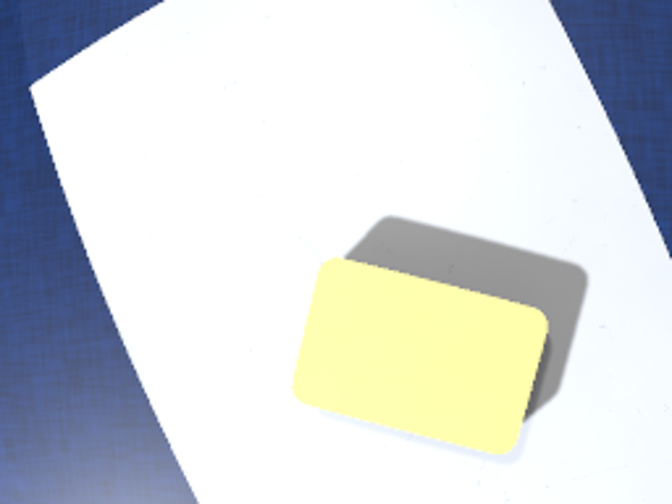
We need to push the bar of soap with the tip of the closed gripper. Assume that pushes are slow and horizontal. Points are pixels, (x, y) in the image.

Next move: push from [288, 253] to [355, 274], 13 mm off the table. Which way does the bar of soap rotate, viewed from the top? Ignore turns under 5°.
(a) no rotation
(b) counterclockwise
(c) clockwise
c
